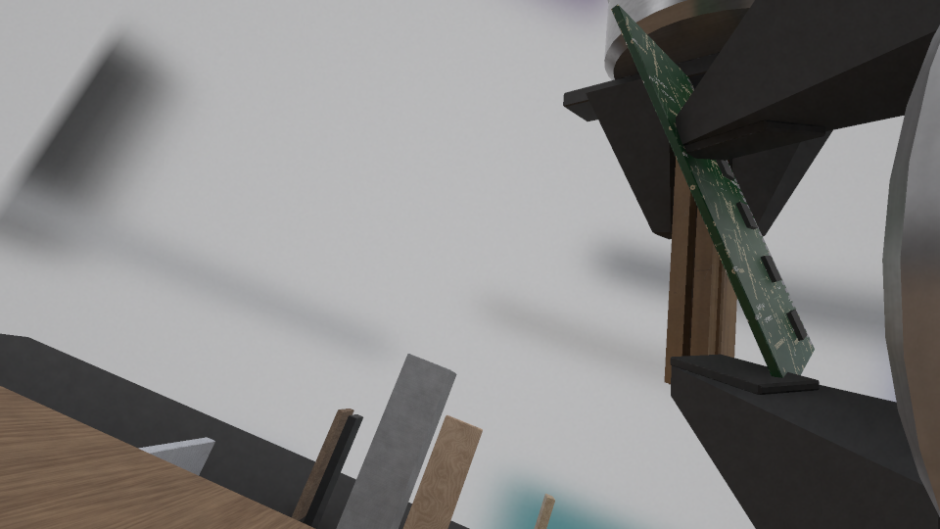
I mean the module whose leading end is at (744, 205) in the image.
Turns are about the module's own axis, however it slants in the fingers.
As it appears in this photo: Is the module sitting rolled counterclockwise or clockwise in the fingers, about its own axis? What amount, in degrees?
counterclockwise, 23 degrees
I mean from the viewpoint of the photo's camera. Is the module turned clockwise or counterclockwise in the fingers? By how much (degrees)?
counterclockwise, 23 degrees
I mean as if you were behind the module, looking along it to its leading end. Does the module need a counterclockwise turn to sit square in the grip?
no
